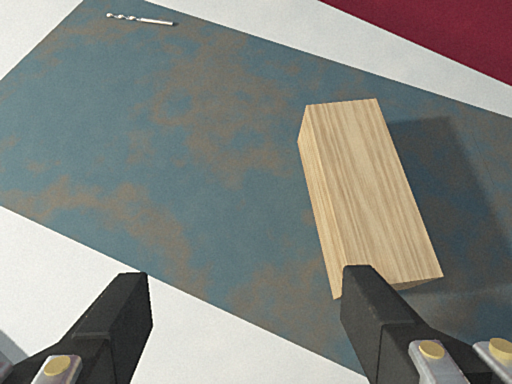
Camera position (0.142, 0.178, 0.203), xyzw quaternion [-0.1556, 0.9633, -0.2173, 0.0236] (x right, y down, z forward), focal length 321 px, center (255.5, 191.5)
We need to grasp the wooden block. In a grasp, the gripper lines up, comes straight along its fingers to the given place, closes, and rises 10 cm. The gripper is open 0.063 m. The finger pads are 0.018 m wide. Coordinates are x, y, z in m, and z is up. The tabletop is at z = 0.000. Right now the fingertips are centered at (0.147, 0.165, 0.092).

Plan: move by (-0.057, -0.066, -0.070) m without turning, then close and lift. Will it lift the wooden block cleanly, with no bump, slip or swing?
Yes

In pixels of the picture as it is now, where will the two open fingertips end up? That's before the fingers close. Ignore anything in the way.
(321, 235) and (425, 232)

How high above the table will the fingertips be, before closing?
0.022 m

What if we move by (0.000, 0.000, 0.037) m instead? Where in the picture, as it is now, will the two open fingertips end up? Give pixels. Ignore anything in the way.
(106, 280) and (382, 271)

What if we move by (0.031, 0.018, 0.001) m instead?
(35, 325) and (237, 317)
